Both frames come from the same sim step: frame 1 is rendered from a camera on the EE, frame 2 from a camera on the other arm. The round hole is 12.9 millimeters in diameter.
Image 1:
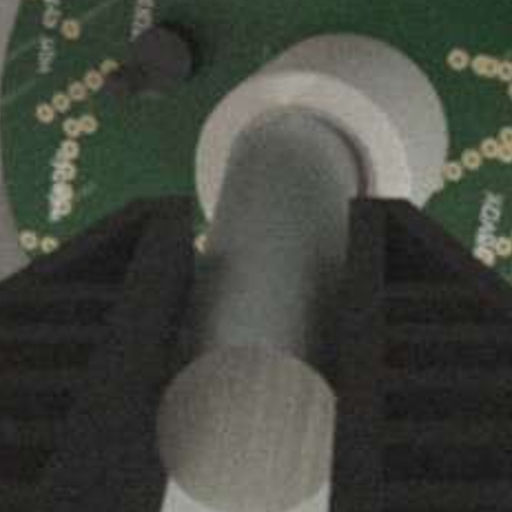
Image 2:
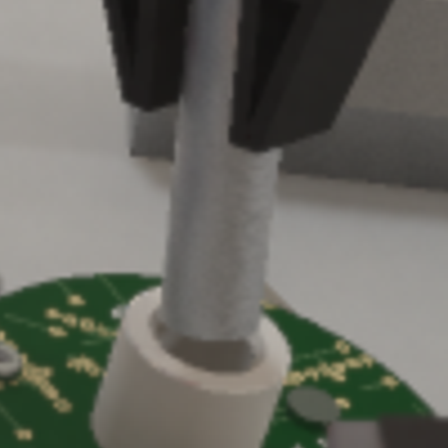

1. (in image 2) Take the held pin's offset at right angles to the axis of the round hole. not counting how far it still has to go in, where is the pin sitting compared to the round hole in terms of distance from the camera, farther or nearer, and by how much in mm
nearer, 0.8 mm

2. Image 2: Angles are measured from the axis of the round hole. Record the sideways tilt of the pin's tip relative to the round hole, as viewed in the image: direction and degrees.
Right, 11.5°

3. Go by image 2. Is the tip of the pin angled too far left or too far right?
Too far right

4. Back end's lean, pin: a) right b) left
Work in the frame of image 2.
b

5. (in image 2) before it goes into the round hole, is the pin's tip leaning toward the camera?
yes

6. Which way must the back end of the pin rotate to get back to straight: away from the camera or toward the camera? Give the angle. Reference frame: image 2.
Toward the camera, 8.5°
